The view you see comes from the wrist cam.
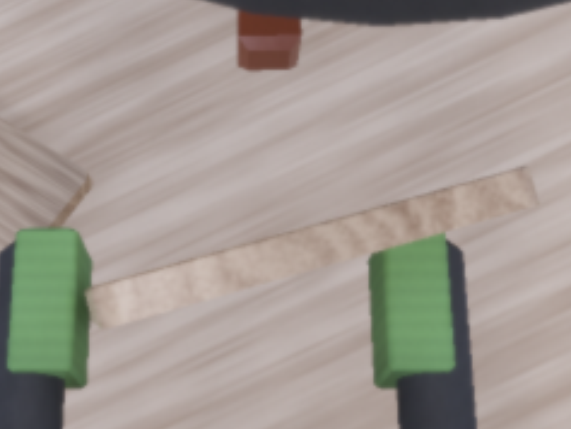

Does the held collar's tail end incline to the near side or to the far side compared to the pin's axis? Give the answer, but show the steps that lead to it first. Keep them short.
If it were straight, the held collar would be seen about 74° from end-on
It's seen about 90° from end-on
Its tail end leans 90 - 74 = 16° to the far side, so its leading end points to the near side
Final answer: far side
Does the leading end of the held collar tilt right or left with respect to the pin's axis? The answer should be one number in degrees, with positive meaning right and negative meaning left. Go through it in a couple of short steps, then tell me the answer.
Leading end at [269, 237]
10 mm back along its center line: [290, 315]
If it were straight, that would be at [270, 317]
The difference has a component of 20.8 px right
At about 8.21 px/mm, that's 20.8 / 8.21 = 2.5 mm
Its tail end leans asin(2.5 / 10) = 14° that way, so its leading end points left
Final answer: -14
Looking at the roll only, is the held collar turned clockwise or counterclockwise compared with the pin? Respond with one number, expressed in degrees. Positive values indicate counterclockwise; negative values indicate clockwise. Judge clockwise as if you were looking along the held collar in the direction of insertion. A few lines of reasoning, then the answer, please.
Across its leading end, its midline runs from [84, 289] to [442, 189]
Matched to the pin, that would run from [86, 288] to [452, 186]
So it's rolled about 9° clockwise
Final answer: -9
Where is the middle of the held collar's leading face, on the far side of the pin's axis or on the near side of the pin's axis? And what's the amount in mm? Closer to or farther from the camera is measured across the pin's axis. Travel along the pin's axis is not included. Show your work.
Leading end at [269, 237], pin at [268, 60]
Gap along the axis ≈ 21.7 mm
Pushed straight on, it lands at [267, 75]
Its miss has a component of 14.5 px to the far side
Scale that way ≈ 3.71 px/mm
Offset = 14.5 / 3.71 = 3.9 mm
Final answer: far side, 3.9 mm
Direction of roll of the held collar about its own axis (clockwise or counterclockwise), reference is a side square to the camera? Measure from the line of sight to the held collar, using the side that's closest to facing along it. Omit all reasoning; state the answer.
clockwise
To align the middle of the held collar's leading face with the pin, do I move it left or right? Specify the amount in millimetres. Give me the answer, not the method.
right, 0.2 mm
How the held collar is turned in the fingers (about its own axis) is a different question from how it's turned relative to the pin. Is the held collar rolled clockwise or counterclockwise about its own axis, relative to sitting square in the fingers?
clockwise
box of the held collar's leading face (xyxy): [81, 161, 537, 290]
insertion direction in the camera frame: [0.00, -0.98, 0.22]
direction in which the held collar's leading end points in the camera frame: [-0.27, -0.96, -0.05]
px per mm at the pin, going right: 8.1
